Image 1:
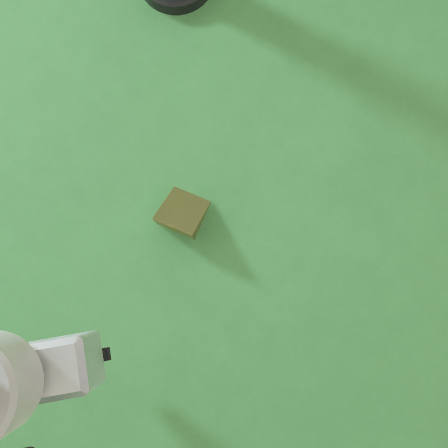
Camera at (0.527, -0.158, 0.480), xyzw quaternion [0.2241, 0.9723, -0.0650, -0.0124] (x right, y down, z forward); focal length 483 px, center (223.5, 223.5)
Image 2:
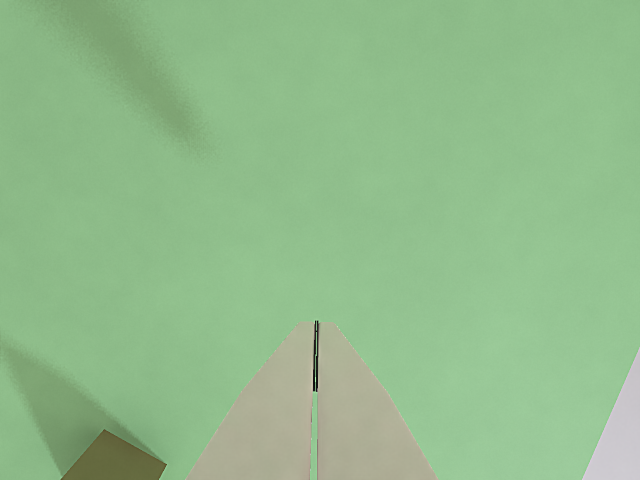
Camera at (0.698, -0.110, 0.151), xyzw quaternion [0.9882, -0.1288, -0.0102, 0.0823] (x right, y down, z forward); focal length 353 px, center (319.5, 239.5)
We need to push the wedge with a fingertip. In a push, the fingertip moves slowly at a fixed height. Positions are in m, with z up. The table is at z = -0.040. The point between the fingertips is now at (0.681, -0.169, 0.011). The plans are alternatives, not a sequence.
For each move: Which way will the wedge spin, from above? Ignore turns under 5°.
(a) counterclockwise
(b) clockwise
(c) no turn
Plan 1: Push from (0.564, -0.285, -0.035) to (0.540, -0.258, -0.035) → b
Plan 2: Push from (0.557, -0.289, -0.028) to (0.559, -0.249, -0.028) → a
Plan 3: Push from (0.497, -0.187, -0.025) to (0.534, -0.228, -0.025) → b
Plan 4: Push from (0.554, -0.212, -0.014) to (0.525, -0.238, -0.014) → a
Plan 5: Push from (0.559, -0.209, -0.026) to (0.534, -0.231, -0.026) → a
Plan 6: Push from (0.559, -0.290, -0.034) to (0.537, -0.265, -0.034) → b
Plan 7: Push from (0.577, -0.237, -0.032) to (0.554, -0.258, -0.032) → b
